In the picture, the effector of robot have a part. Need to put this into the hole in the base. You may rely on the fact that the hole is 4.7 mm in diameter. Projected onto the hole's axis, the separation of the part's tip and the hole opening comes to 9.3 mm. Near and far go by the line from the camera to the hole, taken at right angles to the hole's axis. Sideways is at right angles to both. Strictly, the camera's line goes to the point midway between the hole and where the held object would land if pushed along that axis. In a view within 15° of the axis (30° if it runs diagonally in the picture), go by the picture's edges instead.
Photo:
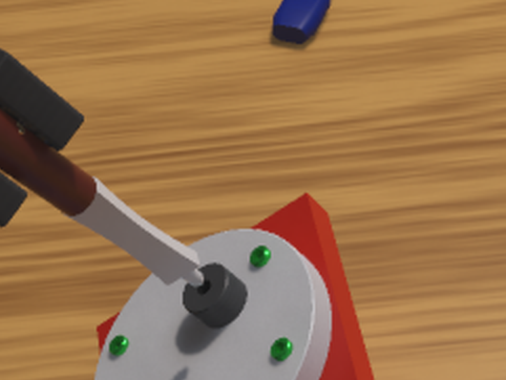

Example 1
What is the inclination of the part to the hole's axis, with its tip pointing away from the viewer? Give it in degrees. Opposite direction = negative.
+8.4

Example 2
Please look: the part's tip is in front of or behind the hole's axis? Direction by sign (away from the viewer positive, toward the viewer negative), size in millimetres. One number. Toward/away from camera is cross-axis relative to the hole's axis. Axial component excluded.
-8.3

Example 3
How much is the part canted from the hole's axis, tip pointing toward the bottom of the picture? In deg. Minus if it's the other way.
-2.2

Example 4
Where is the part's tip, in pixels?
[199, 281]

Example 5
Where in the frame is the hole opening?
[204, 287]

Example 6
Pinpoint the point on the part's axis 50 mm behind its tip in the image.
[82, 197]

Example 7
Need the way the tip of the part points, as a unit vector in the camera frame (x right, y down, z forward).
[0.50, 0.33, 0.80]

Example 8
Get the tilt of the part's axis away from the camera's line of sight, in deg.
42.3°

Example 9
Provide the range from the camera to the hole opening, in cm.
38.2 cm

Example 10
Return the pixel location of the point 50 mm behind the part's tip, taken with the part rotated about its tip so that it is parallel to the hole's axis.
[72, 179]

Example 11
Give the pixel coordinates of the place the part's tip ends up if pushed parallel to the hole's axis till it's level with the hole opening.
[220, 298]
